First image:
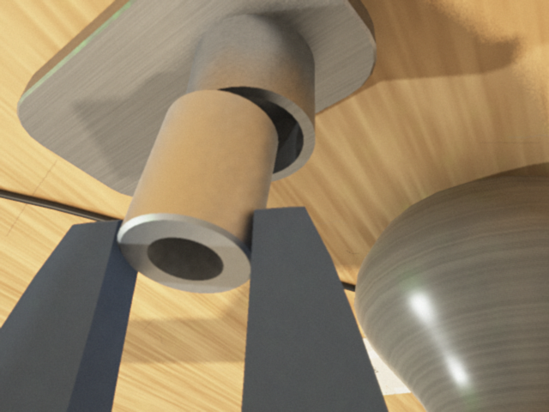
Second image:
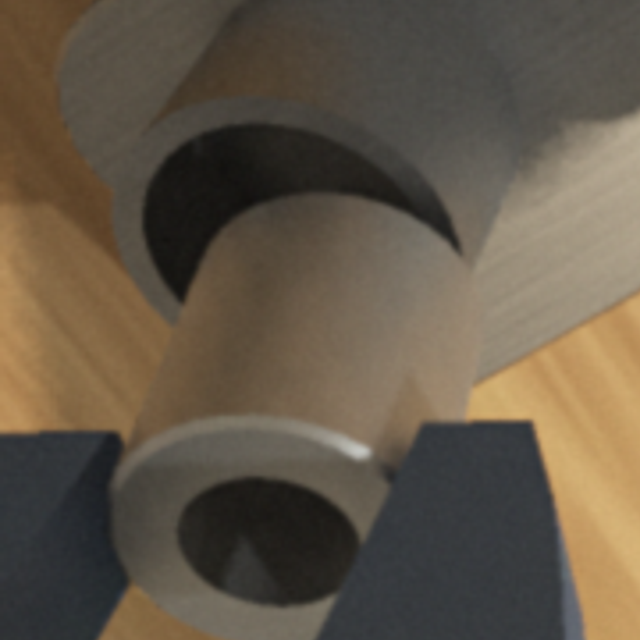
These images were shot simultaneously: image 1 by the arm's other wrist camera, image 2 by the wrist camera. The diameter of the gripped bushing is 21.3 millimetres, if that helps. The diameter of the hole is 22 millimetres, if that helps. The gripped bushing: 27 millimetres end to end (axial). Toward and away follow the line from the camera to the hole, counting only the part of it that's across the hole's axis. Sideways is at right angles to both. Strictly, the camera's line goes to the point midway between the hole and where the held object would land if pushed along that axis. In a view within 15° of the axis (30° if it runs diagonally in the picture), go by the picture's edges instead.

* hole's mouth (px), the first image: [247, 140]
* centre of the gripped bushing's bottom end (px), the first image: [221, 136]
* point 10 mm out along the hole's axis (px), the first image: [242, 179]
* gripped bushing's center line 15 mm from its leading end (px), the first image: [203, 198]
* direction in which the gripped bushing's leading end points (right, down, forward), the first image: [0.13, -0.77, 0.62]
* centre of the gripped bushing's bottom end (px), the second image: [343, 309]
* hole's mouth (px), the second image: [289, 248]
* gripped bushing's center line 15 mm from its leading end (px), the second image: [305, 429]
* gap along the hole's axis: 3 mm
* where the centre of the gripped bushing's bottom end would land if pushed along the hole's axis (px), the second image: [352, 291]
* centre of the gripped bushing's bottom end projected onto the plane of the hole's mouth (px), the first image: [222, 126]
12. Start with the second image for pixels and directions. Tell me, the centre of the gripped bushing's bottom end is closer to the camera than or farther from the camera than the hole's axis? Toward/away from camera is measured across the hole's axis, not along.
farther
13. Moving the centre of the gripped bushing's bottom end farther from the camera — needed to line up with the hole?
no
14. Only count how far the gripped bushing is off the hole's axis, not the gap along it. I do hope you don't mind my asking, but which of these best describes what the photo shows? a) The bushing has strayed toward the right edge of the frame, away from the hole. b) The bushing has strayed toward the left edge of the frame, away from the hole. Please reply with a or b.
a
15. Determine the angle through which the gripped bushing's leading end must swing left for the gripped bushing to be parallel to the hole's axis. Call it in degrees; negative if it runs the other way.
-5
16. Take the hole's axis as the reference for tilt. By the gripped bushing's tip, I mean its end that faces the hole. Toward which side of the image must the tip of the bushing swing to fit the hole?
Right
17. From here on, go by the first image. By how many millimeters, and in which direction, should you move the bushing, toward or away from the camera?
3 mm away from the camera
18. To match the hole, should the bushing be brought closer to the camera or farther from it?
Farther
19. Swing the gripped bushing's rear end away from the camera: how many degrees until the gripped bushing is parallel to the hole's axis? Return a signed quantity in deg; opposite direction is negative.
1
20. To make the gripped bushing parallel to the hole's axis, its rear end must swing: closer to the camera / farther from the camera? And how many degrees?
1° farther
